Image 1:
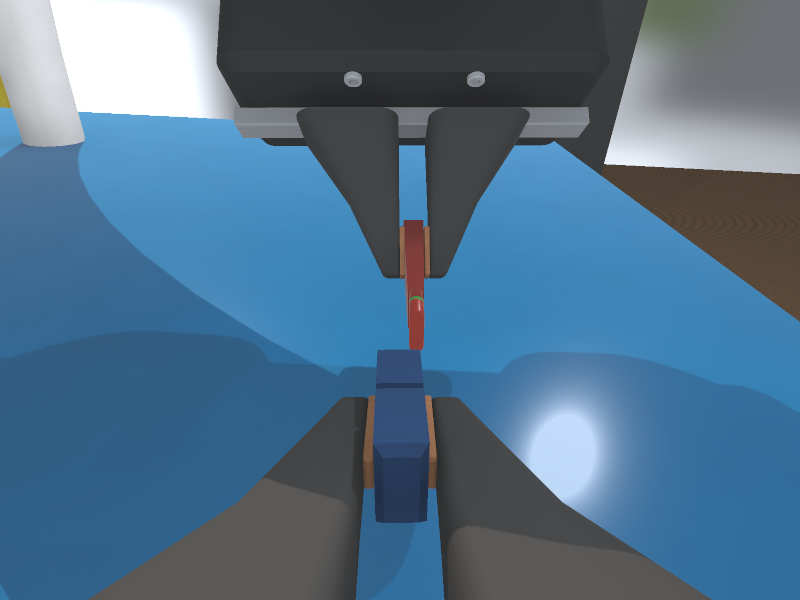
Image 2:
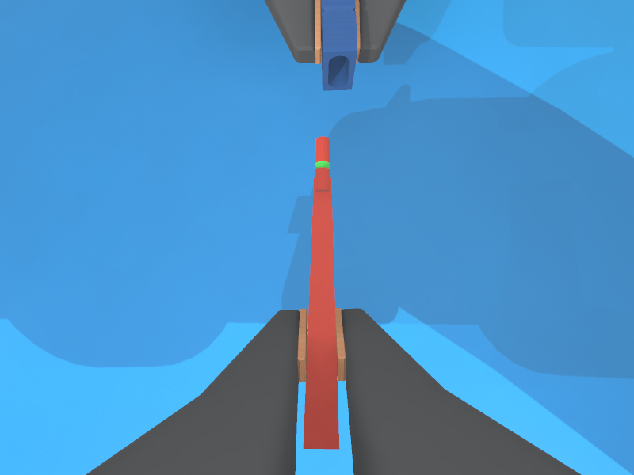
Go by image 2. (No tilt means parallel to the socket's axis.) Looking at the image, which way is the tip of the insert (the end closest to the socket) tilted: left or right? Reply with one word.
right

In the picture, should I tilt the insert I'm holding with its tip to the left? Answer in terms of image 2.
Yes

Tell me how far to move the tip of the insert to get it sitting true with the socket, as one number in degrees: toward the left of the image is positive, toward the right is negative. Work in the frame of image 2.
2°

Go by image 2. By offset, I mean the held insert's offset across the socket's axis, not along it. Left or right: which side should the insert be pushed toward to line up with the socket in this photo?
right

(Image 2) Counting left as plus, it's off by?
4.2 mm

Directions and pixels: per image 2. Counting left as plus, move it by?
-4.2 mm
